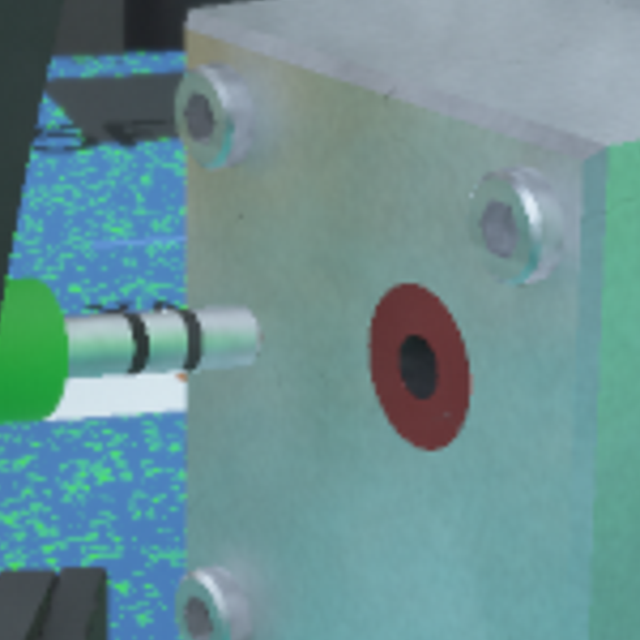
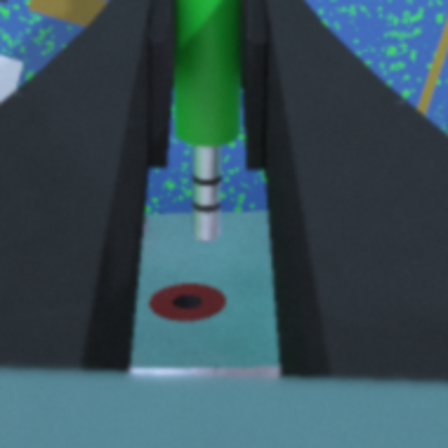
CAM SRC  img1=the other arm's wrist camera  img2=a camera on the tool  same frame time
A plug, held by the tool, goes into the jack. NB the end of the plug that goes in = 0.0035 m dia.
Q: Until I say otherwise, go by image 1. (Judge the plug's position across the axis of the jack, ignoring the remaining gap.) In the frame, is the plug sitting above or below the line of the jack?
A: Above
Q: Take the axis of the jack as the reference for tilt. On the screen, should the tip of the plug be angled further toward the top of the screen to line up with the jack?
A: Yes
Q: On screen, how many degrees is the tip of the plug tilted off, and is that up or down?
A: 7°, down
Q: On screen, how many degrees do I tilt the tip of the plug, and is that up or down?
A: 7°, up
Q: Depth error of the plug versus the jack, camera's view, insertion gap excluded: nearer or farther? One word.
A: farther
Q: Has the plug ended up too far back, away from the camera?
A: Yes
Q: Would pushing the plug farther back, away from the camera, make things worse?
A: Yes
